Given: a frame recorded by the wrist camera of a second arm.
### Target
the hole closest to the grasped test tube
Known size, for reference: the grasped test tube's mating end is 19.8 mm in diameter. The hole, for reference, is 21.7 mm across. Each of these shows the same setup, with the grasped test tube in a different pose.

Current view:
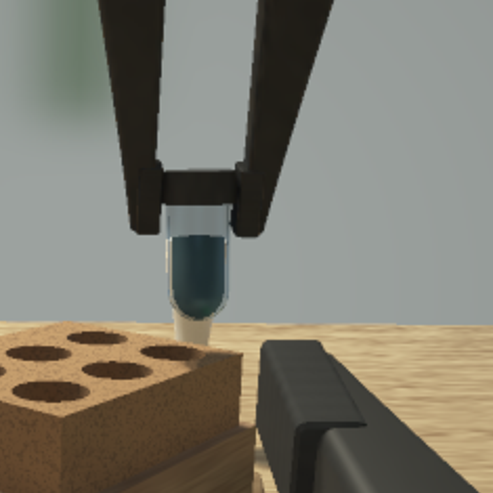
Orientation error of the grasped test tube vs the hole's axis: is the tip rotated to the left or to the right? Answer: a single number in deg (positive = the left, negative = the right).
-3
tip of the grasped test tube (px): (198, 320)
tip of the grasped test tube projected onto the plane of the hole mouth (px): (196, 353)
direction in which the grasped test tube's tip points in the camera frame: [0.02, 0.99, 0.16]
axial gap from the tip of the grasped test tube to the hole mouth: 11.0 mm

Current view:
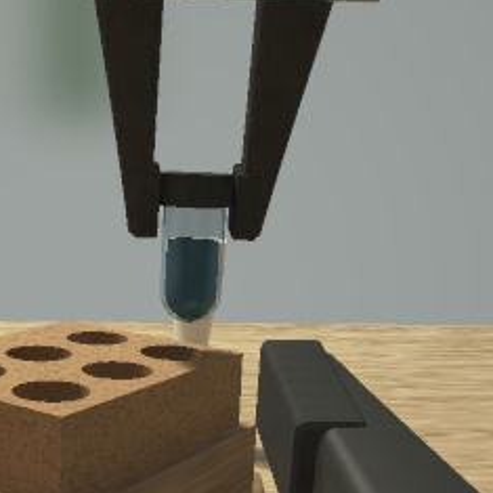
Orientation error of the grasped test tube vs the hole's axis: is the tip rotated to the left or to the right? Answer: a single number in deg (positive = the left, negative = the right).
0
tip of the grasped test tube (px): (189, 321)
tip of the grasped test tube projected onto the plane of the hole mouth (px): (187, 352)
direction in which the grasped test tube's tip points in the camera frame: [-0.03, 0.99, 0.16]
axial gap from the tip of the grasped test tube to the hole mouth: 10.1 mm

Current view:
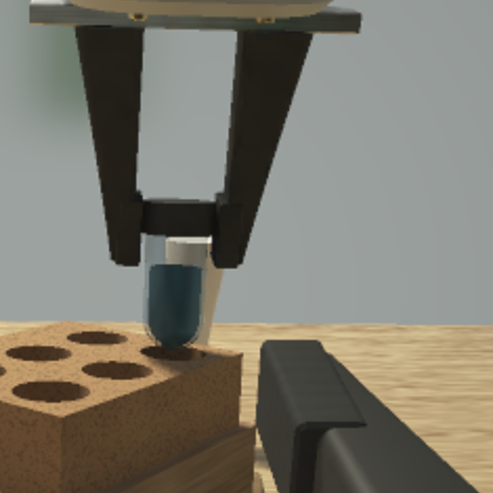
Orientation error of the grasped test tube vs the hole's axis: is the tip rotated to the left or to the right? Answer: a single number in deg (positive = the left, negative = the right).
0
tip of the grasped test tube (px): (172, 348)
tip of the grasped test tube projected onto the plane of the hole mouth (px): (172, 352)
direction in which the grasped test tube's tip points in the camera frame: [-0.03, 0.99, 0.16]
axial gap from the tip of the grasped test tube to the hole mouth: 1.2 mm

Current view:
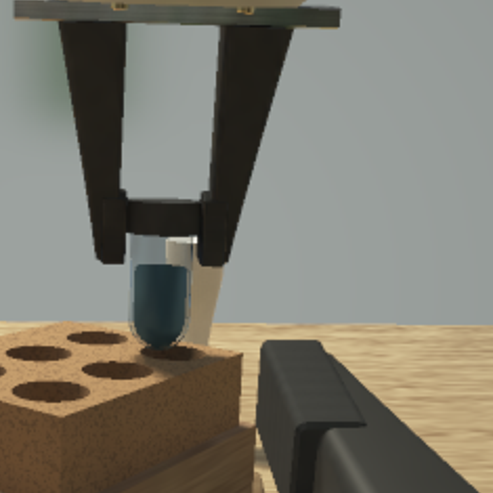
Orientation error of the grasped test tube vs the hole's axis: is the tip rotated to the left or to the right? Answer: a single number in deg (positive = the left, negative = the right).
0
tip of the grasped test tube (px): (157, 348)
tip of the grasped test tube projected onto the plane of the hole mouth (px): (157, 352)
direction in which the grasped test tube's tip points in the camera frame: [-0.03, 0.99, 0.16]
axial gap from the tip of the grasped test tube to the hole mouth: 1.3 mm

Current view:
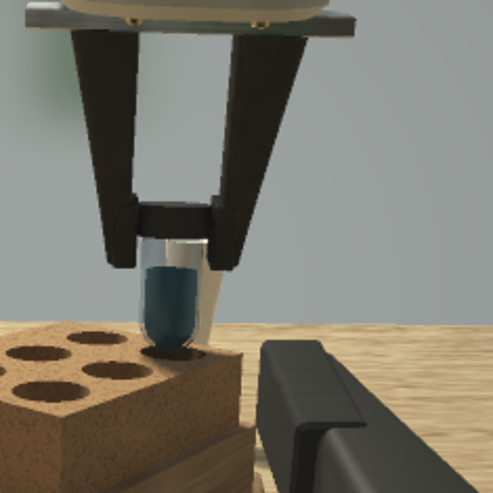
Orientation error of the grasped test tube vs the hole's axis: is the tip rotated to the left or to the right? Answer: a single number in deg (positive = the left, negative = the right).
0
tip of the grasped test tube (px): (168, 350)
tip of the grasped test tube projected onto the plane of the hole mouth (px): (168, 351)
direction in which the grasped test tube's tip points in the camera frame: [-0.03, 0.99, 0.16]
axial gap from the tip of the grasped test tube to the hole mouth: 0.2 mm

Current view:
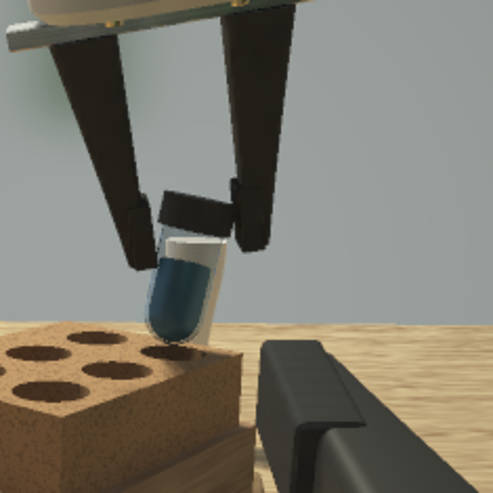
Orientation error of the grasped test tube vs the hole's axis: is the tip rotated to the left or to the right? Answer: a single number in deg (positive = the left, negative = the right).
+10
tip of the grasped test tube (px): (167, 343)
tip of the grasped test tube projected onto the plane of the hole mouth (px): (167, 352)
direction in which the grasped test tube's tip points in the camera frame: [-0.21, 0.97, 0.16]
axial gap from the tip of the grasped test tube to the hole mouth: 3.1 mm

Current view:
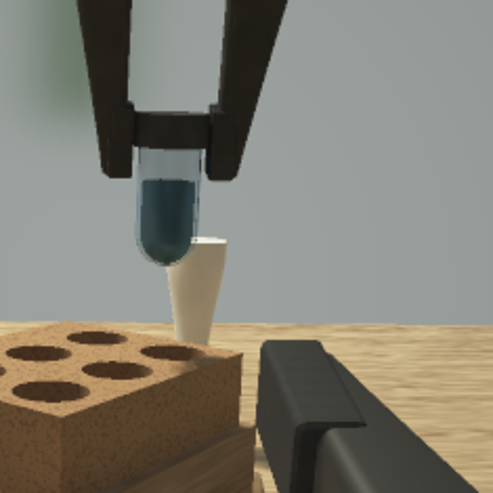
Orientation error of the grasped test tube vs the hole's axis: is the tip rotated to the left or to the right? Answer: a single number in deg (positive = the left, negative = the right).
0
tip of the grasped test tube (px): (164, 265)
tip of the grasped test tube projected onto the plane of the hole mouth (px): (161, 352)
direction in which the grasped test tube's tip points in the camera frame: [-0.03, 0.97, 0.24]
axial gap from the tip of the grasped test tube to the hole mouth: 28.7 mm
